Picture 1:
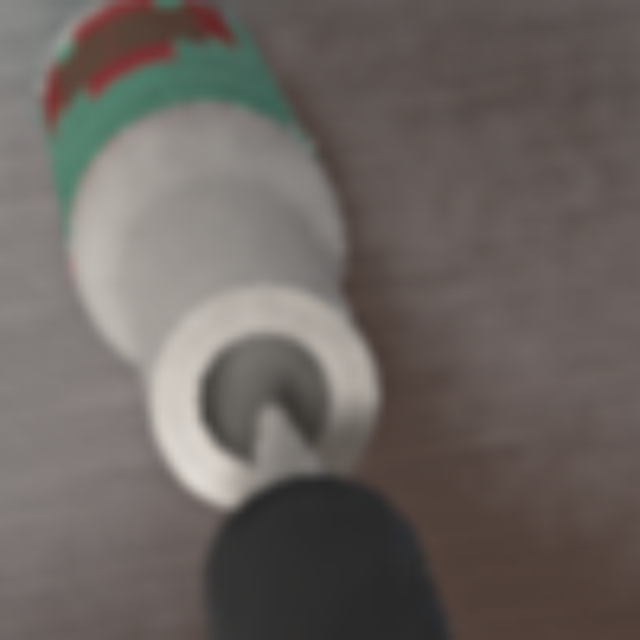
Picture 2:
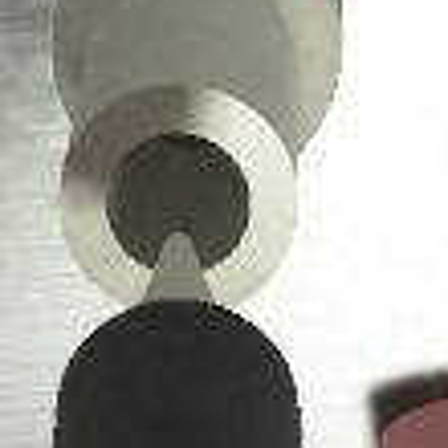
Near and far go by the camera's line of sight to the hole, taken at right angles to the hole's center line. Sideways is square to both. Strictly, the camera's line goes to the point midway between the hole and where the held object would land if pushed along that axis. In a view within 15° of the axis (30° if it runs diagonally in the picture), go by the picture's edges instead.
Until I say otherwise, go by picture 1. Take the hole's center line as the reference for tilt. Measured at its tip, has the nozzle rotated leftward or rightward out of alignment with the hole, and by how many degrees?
Rightward, 2°
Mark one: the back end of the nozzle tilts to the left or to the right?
left
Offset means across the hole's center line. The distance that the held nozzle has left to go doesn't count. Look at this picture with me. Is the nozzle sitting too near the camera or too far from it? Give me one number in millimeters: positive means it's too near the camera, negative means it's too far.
+0.8 mm
